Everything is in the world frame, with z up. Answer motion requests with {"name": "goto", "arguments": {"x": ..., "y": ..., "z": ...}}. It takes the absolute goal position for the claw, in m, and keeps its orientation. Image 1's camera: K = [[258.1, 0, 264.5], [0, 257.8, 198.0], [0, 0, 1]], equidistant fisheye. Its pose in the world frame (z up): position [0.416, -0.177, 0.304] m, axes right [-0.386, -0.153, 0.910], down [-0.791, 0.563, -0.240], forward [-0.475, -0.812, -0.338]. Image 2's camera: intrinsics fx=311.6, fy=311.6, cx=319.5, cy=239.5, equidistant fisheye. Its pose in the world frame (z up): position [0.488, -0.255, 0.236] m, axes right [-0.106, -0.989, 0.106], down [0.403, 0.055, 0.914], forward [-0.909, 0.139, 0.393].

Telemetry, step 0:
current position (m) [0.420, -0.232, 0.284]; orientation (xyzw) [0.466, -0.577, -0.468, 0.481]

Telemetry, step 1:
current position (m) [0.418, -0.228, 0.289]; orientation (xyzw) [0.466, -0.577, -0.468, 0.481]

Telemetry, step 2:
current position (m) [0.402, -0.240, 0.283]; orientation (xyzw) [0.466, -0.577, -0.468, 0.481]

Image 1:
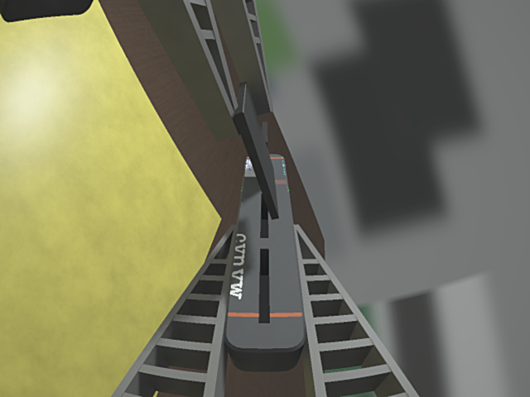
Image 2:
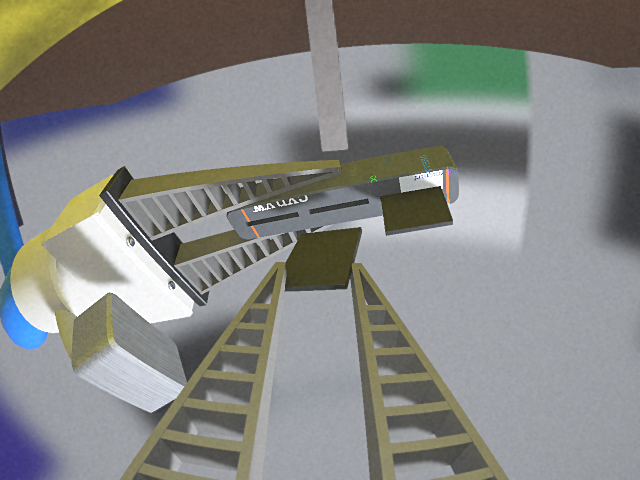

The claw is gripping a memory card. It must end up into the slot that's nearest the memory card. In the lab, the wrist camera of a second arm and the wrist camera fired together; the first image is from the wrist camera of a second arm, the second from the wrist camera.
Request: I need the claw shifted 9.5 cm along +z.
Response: {"name": "goto", "arguments": {"x": 0.402, "y": -0.240, "z": 0.378}}
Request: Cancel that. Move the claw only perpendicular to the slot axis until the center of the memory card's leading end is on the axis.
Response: {"name": "goto", "arguments": {"x": 0.403, "y": -0.243, "z": 0.280}}
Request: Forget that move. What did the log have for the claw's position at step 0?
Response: [0.420, -0.232, 0.284]
